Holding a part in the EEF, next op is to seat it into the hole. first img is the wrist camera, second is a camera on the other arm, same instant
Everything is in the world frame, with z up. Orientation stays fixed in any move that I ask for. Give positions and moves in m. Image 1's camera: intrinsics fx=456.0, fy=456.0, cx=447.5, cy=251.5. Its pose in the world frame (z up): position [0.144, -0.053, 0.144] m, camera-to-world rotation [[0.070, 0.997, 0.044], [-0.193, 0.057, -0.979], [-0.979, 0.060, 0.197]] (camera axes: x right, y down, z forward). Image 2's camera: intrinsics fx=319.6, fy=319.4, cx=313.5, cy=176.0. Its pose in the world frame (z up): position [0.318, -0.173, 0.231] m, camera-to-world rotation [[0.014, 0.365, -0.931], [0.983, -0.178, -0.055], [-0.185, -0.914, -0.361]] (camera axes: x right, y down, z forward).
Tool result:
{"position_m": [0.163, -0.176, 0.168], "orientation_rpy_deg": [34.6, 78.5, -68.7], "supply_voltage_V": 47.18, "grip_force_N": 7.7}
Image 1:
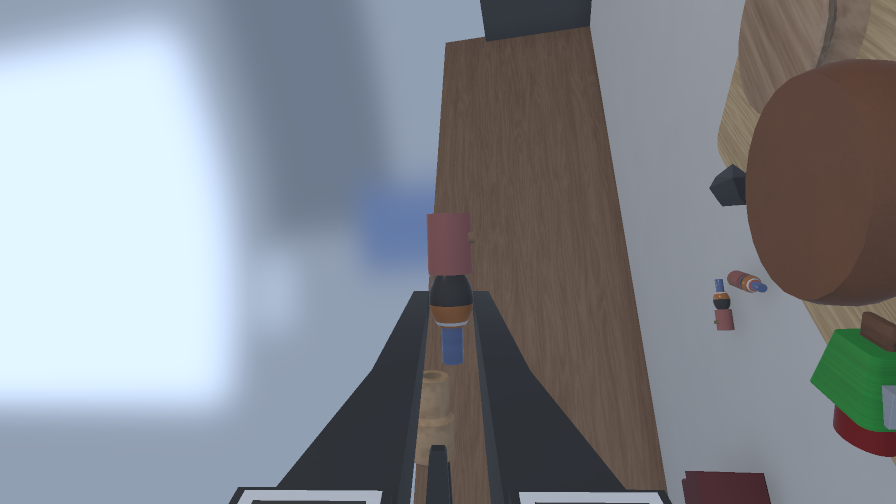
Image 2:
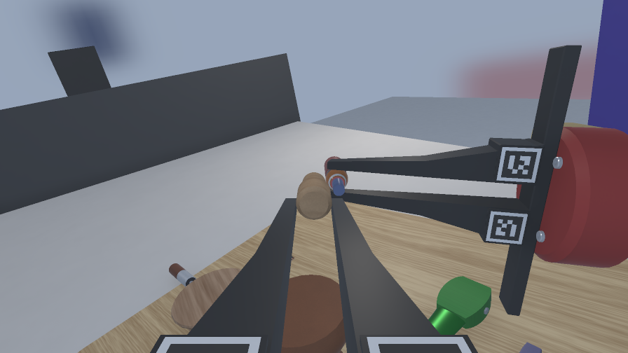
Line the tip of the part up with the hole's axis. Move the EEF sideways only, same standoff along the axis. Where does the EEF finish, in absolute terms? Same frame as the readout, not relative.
[0.162, -0.187, 0.176]
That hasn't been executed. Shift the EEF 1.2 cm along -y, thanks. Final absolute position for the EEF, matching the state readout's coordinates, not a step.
[0.163, -0.188, 0.168]
